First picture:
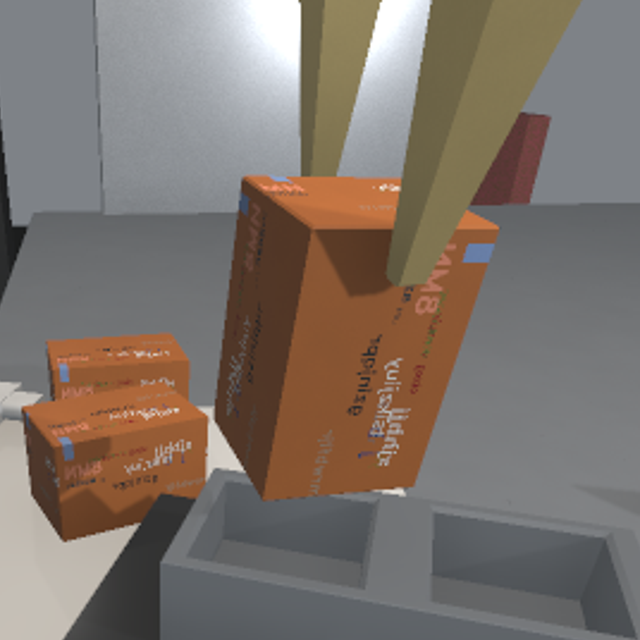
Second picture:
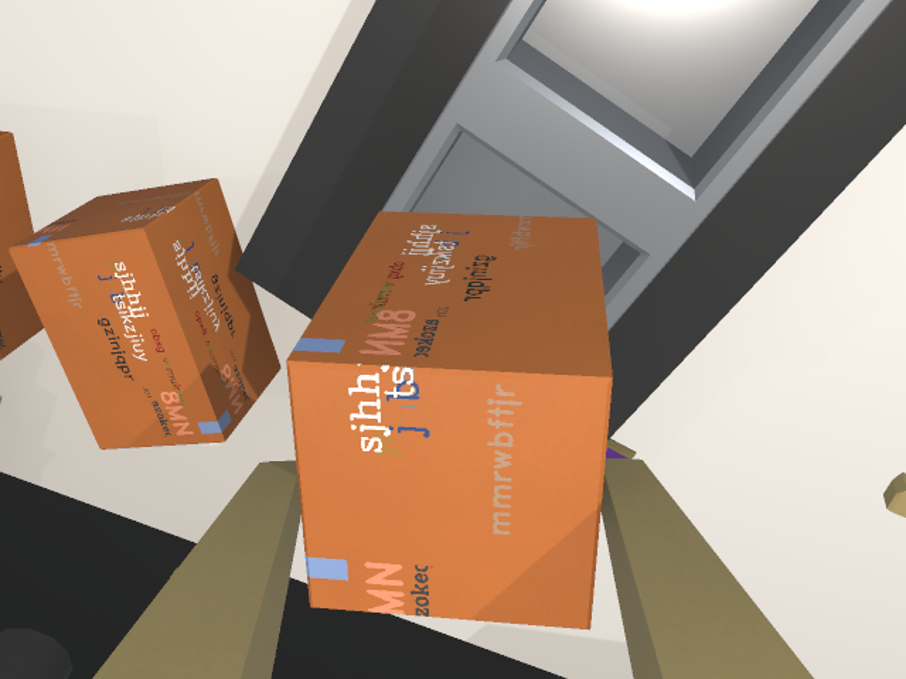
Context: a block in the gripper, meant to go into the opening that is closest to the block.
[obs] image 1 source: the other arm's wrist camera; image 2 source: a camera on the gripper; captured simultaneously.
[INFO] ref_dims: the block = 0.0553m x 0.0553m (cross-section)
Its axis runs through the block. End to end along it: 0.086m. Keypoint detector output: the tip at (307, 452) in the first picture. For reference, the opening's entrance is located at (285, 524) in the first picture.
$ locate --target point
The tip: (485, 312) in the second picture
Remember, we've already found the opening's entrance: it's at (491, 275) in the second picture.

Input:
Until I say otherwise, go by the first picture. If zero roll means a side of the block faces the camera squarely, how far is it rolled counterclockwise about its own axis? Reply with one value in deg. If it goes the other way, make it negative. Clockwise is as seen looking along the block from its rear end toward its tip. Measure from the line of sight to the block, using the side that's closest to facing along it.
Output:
29
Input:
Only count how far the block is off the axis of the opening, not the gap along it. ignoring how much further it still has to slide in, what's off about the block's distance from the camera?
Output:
it's too close
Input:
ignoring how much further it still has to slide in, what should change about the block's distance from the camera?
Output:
make it farther
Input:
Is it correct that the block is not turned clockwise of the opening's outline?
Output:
Yes
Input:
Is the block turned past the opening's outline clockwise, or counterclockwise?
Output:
counterclockwise
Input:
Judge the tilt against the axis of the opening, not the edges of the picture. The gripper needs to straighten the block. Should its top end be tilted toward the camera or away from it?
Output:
away
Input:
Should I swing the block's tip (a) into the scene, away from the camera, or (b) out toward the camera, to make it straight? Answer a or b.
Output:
b
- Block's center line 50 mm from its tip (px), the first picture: (336, 318)
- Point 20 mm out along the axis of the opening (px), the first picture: (290, 479)
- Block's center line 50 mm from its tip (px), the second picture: (466, 406)
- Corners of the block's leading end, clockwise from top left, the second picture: (382, 213), (592, 220), (579, 404), (390, 394)
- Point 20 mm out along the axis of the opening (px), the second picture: (479, 304)
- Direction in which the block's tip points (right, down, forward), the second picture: [0.11, -0.44, 0.89]
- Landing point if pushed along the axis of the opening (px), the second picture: (504, 265)
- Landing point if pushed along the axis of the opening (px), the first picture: (298, 528)
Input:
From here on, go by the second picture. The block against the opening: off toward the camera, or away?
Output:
toward the camera
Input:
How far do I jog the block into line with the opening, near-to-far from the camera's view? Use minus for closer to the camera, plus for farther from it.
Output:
+4.9 mm
